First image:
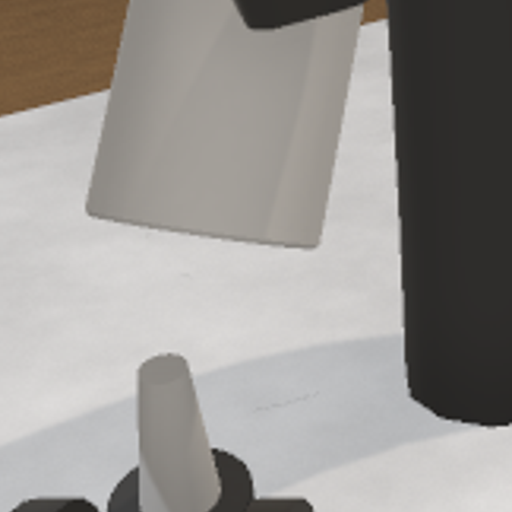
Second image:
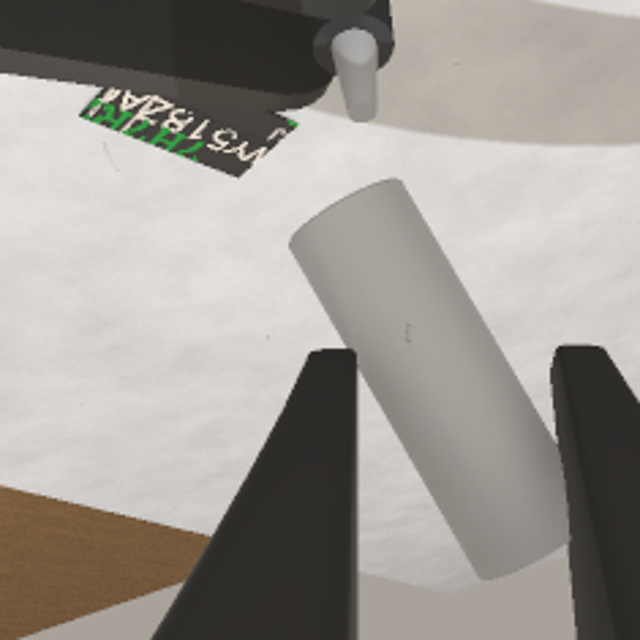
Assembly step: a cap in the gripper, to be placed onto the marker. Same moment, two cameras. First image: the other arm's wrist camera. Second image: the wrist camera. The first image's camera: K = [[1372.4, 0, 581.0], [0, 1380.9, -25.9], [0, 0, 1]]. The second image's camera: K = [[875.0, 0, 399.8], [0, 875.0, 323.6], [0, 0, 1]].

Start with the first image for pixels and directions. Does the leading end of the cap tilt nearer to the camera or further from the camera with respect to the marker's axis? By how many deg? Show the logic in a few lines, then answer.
If it were straight, the cap would be seen about 59° from end-on
It's seen about 88° from end-on
Its tail end leans 88 - 59 = 29° further from the camera, so its leading end points nearer to the camera
=> nearer, 29°
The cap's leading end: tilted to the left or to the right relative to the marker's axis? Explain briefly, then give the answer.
Leading end at x=203, y=232
10 mm back along its center line: x=234, y=75
If it were straight, that would be at x=186, y=89
The difference has a component of 52.9 px to the right
At about 16.53 px/mm, that's 52.9 / 16.53 = 3.2 mm
Its tail end leans asin(3.2 / 10) = 19° that way, so its leading end points to the left
=> left
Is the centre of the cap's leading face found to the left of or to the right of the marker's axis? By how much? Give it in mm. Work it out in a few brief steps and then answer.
Leading end at x=203, y=232, marker at x=162, y=369
Gap along the axis ≈ 11.6 mm
Pushed straight on, it lands at x=221, y=382
Its miss has a component of 57.0 px to the right
Scale that way ≈ 15.7 px/mm
Offset = 57.0 / 15.7 = 3.6 mm
=> right, 3.6 mm
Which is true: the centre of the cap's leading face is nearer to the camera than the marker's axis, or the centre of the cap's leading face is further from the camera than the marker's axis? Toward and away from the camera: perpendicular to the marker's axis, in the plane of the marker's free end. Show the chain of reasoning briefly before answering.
The first image: leading end at x=203, y=232, marker at x=162, y=369
The second image: leading end at x=344, y=213, marker at x=362, y=113
Let g be the gap along the axis, d the offset away from the first image's camera, and s the offset to the right in the first image
s ≈ 3.6 mm
In the first image it looks 7.7 mm out along the axis: 0.81 g + 0.59 d - 0.01 s = 7.7
In the second image it looks -3.4 mm across the axis (right is positive): 0.98 d - 0.18 s = -3.4
Solving: g = 11.6 mm, d = -2.8 mm
=> nearer
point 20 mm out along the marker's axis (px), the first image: x=125, y=102
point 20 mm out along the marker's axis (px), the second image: x=380, y=255
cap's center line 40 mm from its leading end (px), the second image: x=527, y=527
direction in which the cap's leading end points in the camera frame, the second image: [-0.50, -0.86, 0.06]
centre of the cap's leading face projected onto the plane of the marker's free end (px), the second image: x=336, y=134
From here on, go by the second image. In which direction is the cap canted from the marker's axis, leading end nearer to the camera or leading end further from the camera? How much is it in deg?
nearer, 25°
